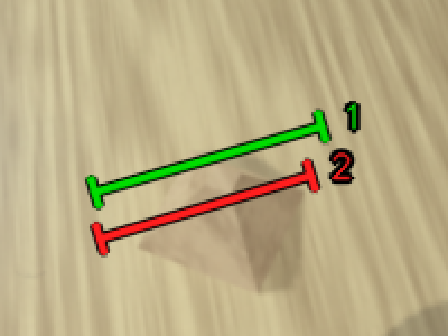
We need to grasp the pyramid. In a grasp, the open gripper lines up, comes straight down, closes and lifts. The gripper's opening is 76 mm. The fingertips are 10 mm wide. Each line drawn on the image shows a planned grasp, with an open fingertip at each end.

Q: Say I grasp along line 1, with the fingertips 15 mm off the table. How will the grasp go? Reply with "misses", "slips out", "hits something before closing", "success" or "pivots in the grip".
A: slips out
